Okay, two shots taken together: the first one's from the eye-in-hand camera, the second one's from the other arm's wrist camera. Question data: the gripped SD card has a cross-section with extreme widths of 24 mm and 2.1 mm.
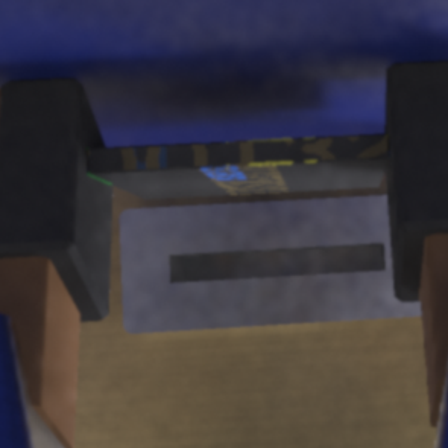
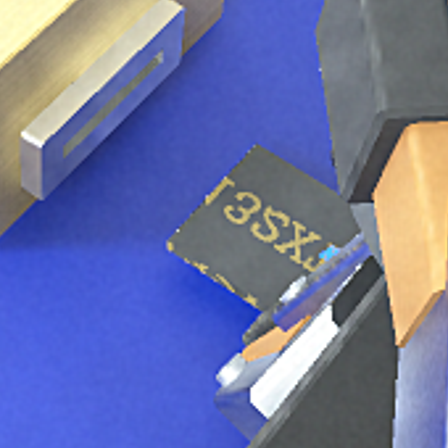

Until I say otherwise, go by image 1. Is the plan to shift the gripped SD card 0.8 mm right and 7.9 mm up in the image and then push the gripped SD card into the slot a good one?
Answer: Not yet. That move goes the wrong way. Move the gripped SD card 0.8 mm right and 7.9 mm down in the image. Then guide it straight in.
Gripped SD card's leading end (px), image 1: (262, 183)
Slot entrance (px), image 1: (278, 262)
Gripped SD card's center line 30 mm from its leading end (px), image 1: (241, 155)
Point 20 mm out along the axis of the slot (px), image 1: (269, 259)
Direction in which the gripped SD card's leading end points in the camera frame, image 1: [-0.08, 0.09, 0.99]
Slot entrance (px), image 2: (114, 102)
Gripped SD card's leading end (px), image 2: (212, 194)
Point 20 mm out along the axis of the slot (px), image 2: (218, 167)
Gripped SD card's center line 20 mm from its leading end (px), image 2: (319, 262)
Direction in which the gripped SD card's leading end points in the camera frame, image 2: [-0.80, -0.48, 0.36]
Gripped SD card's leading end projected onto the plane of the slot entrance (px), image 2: (114, 131)
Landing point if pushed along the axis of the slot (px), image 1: (272, 195)
